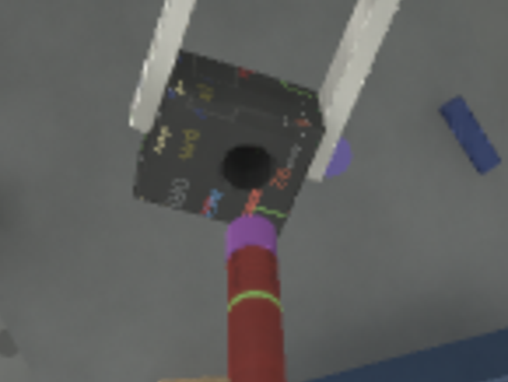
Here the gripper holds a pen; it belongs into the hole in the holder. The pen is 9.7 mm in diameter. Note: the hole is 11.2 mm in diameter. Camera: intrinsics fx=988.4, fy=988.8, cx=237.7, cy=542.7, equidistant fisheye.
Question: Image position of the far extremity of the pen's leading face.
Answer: [251, 246]
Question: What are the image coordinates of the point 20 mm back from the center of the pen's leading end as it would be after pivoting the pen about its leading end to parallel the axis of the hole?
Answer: [254, 287]
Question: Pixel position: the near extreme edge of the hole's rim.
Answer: [246, 147]
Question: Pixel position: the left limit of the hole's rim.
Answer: [222, 171]
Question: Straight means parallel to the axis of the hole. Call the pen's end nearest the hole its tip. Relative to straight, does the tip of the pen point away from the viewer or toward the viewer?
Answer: toward
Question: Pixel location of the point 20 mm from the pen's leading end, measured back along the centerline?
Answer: [253, 297]
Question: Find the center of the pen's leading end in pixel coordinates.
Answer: [250, 231]
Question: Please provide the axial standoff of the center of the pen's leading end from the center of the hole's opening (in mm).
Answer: 23.4 mm
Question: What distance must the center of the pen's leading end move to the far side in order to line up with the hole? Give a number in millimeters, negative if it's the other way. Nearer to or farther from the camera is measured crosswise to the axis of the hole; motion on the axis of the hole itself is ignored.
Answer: -1.6
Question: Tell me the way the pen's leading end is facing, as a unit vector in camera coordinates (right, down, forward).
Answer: [-0.02, -0.83, 0.56]
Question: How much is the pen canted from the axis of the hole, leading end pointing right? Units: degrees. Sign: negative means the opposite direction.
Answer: +0.6
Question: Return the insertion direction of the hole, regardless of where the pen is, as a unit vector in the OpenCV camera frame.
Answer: [-0.02, -0.75, 0.66]
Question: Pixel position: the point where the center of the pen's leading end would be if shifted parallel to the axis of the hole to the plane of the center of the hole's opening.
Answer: [247, 176]
